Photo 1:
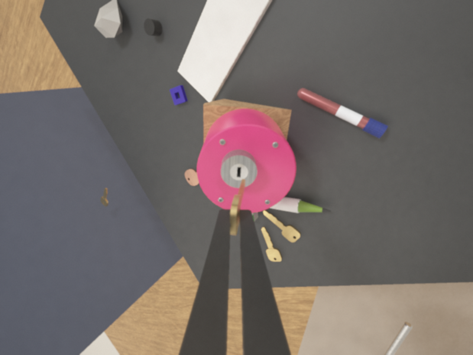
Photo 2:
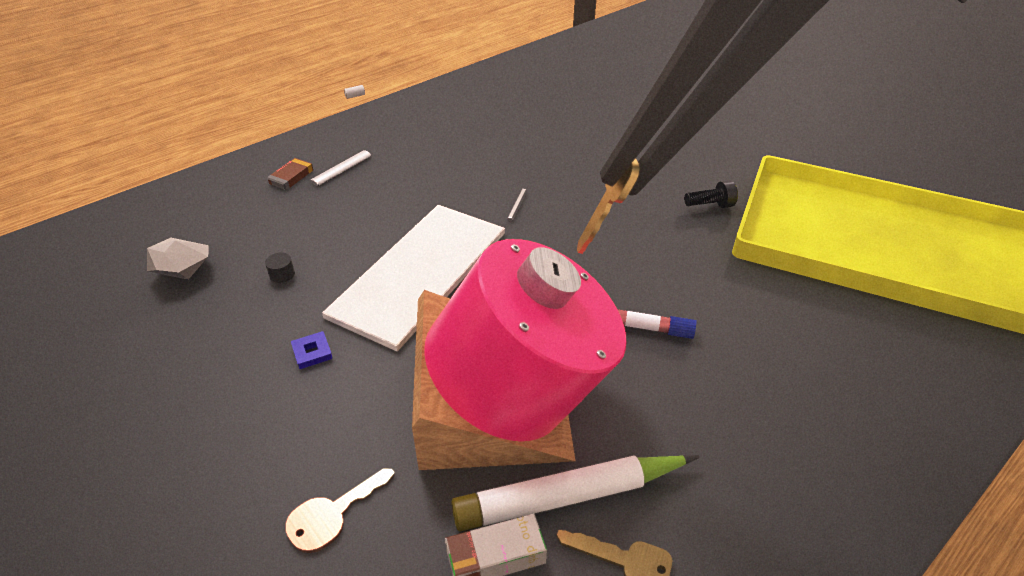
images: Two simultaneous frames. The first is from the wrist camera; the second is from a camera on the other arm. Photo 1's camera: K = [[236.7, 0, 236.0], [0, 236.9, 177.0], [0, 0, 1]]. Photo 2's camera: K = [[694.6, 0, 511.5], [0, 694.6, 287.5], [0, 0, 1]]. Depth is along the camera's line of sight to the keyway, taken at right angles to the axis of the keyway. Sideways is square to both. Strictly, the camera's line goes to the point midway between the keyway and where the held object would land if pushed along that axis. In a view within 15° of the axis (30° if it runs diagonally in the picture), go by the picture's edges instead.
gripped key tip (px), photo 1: [243, 182]
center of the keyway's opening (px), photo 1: [238, 172]
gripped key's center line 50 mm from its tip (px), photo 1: [233, 222]
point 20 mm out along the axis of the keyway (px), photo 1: [239, 184]
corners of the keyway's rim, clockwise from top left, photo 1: [237, 167], [241, 167], [240, 177], [236, 177]
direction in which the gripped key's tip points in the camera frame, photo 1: [0.14, -0.41, 0.90]
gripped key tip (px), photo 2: [579, 251]
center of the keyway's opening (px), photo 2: [555, 269]
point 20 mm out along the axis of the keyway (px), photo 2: [579, 239]
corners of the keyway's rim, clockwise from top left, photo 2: [552, 262], [557, 264], [559, 276], [554, 274]
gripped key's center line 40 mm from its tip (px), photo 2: [619, 180]
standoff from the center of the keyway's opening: 14.6 mm
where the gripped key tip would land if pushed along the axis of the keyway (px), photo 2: [562, 272]
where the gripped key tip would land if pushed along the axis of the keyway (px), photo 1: [243, 173]
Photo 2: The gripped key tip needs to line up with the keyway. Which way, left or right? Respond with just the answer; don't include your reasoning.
left
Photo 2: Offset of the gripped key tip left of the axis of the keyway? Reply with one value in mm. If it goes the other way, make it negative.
-3.4
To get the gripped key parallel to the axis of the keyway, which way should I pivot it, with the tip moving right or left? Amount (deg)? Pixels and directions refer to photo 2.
left, 8.4 degrees
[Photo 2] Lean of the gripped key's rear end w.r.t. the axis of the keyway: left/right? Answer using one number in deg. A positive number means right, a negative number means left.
-8.4
